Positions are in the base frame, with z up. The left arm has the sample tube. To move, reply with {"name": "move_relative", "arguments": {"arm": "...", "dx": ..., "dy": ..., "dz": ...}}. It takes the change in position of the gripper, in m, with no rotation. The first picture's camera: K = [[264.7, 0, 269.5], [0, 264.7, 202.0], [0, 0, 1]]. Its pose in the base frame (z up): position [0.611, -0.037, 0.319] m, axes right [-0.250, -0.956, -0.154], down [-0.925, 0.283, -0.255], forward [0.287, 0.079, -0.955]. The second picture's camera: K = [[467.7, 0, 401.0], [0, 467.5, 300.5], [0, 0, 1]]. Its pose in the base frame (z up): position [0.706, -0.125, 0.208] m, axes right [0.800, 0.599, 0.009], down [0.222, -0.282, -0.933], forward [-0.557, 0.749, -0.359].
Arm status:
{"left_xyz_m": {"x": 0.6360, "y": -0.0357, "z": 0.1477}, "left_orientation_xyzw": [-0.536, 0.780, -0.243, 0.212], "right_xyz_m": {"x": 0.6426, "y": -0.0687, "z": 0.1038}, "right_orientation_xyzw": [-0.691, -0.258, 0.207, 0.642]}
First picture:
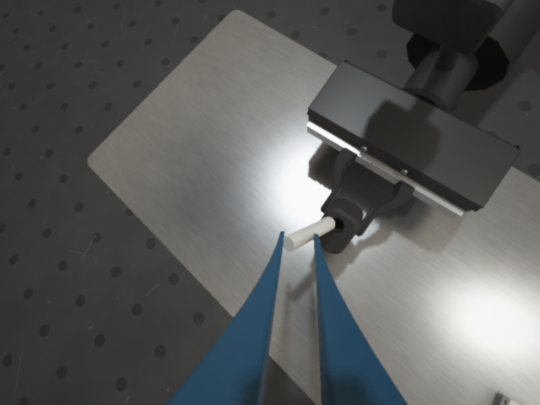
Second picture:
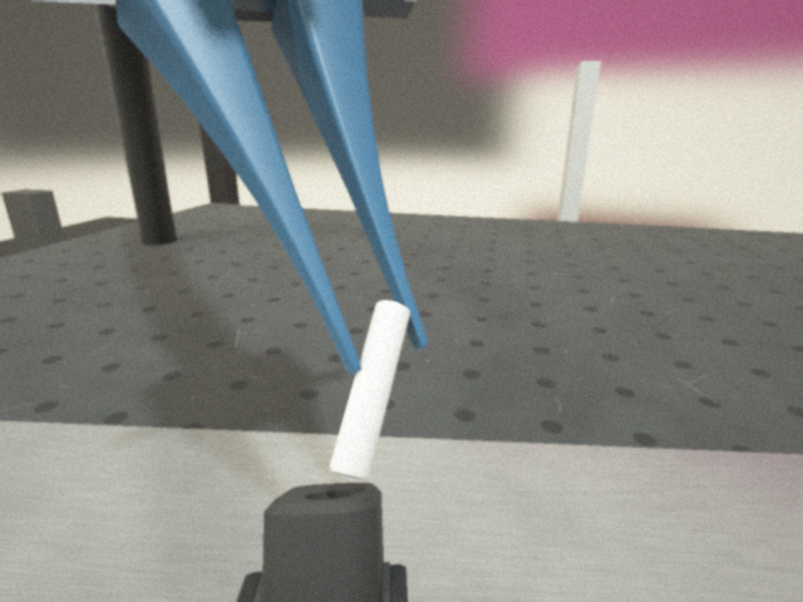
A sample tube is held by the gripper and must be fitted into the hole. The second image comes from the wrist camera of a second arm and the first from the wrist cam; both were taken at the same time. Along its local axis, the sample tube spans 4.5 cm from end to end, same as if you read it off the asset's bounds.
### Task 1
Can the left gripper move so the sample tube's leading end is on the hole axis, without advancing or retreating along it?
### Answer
{"name": "move_relative", "arguments": {"arm": "left", "dx": -0.0042, "dy": -0.0023, "dz": -0.0008}}
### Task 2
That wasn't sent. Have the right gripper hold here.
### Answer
{"name": "move_relative", "arguments": {"arm": "right", "dx": 0.0000, "dy": 0.0000, "dz": 0.0000}}
